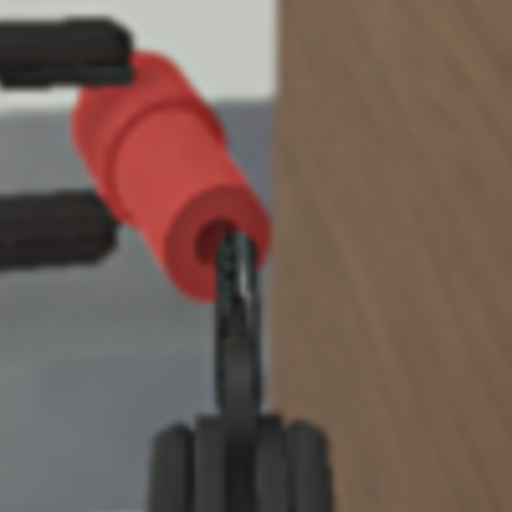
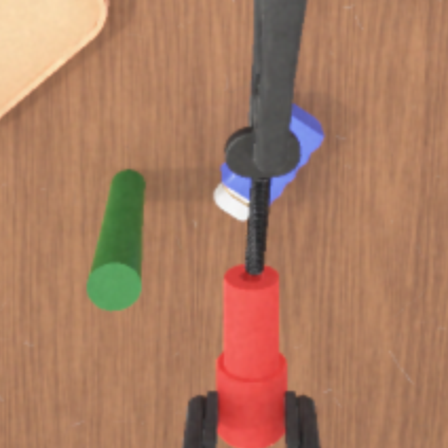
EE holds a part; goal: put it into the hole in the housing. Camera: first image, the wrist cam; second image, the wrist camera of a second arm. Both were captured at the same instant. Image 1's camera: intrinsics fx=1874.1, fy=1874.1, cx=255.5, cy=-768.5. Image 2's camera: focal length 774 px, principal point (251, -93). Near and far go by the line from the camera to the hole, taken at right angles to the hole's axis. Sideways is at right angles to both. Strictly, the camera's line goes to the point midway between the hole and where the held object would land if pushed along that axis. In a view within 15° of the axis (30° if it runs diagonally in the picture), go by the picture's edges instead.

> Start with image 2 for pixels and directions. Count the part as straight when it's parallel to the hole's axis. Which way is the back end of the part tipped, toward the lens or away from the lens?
Toward the lens
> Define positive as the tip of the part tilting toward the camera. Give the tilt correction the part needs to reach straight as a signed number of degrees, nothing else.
18
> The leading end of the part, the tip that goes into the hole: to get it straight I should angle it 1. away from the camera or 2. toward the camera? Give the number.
2
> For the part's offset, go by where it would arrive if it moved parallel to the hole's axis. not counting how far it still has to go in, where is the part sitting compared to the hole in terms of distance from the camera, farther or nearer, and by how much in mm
farther, 1.7 mm
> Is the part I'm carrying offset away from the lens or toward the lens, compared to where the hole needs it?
It's offset away from the lens.
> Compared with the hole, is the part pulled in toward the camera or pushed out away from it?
Pushed out
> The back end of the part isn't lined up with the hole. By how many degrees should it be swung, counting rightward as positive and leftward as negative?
-3°
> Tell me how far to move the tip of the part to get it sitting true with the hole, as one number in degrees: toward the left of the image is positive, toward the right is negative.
-3°
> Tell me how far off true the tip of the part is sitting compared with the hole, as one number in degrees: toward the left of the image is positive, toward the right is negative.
3°
